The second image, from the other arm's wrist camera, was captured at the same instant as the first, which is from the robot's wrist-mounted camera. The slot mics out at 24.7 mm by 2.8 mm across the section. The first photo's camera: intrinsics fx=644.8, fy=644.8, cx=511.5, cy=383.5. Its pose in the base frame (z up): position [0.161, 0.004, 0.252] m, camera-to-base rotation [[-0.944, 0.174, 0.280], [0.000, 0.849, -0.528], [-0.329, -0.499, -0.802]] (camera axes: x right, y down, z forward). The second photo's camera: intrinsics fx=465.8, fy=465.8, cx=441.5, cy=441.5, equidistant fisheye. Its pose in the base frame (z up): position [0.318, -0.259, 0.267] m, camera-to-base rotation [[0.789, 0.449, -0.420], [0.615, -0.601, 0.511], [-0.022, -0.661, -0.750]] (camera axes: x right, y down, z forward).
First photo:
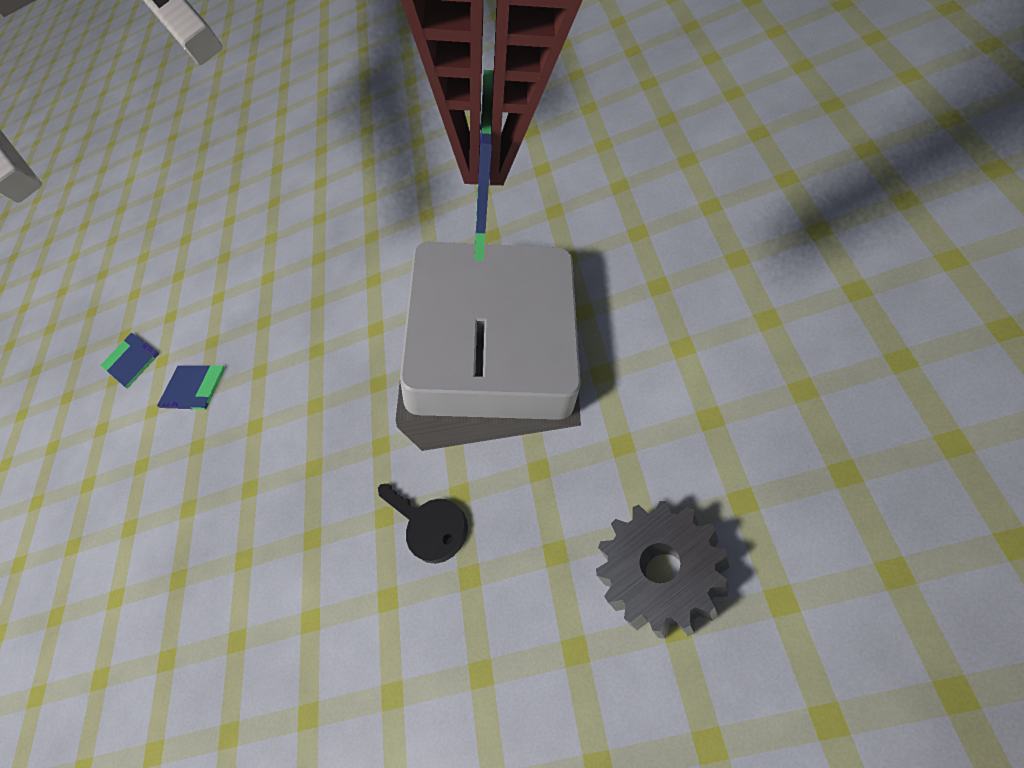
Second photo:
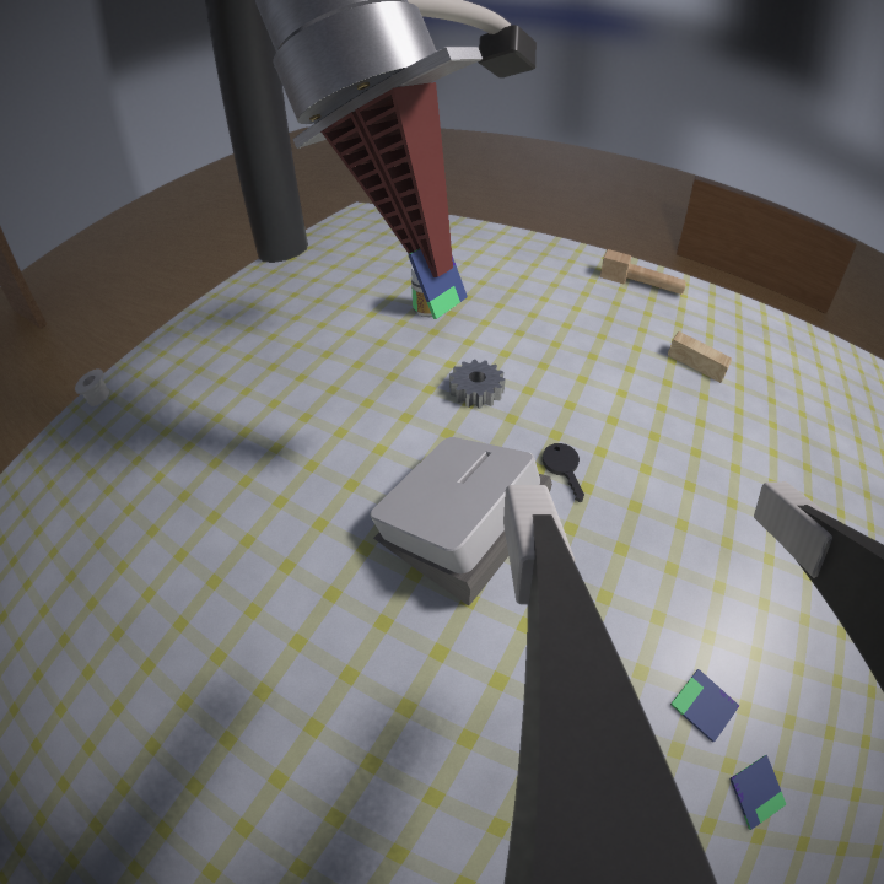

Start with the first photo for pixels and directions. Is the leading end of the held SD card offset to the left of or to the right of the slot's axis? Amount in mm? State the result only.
left, 1 mm
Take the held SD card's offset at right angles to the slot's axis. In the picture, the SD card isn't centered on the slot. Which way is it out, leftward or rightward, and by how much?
Leftward, 1 mm
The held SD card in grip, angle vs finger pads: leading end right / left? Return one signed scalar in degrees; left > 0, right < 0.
1
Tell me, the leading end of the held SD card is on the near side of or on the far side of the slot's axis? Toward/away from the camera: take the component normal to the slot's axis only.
near side
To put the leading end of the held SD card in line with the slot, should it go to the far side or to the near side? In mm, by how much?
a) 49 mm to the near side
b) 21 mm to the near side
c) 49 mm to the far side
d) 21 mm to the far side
d
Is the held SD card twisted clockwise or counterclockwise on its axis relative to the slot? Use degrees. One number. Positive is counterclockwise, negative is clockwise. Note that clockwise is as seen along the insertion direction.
0
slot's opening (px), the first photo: (480, 346)
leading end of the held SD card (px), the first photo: (480, 223)
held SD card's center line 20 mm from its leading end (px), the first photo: (484, 155)
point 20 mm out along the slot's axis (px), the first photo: (481, 312)
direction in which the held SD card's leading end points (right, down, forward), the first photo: [-0.09, 0.53, 0.85]
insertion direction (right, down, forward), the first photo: [-0.06, 0.53, 0.85]
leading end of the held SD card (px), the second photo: (451, 307)
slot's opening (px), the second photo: (474, 467)
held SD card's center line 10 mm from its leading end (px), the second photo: (443, 288)
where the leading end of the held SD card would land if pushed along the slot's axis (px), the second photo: (498, 443)
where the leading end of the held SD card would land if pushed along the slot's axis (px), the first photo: (475, 395)
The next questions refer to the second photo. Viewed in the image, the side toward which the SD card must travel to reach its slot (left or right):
Left
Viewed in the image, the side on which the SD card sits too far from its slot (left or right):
Right
